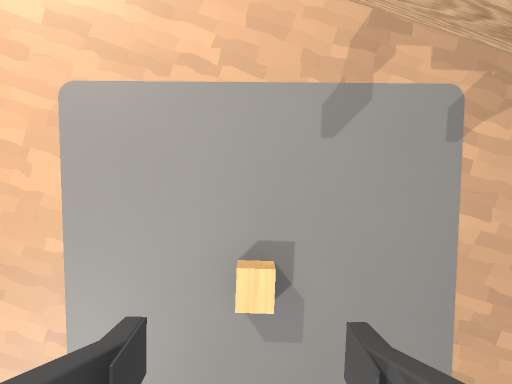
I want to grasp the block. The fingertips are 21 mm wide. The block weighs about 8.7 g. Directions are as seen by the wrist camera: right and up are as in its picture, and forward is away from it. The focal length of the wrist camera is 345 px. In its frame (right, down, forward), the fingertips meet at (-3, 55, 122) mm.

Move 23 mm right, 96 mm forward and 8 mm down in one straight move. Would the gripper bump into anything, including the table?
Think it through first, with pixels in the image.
Path of the gripper's tip: (246, 347) to (287, 292)
Height above the table: 120 mm to 25 mm
Nothing is in the way.
Answer: No
